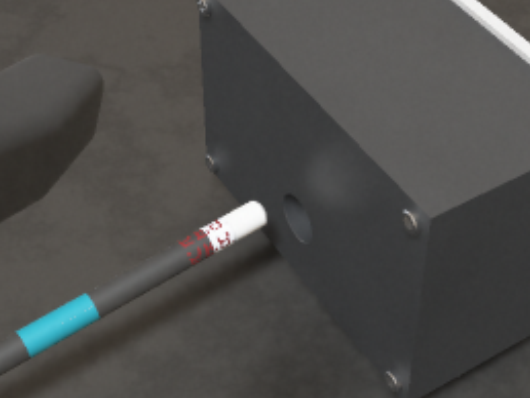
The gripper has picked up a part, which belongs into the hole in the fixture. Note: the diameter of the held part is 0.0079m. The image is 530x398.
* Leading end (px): (261, 211)
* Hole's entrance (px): (297, 218)
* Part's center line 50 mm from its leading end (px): (105, 298)
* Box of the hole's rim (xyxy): [283, 194, 311, 242]
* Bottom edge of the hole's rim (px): (307, 242)
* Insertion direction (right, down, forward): [0.82, -0.35, 0.46]
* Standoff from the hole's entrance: 9 mm
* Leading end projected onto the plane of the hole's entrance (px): (287, 199)
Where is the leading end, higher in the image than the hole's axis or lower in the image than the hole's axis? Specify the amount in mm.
Higher, 6 mm
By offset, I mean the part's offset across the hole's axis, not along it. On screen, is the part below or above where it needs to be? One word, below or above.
above
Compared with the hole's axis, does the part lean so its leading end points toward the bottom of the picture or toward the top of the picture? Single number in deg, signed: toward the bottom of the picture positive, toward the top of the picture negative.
-5
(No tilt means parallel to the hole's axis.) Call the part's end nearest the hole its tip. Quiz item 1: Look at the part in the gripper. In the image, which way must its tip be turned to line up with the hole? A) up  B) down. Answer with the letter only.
B
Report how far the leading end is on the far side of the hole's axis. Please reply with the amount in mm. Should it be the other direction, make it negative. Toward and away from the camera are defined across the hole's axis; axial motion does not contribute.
1
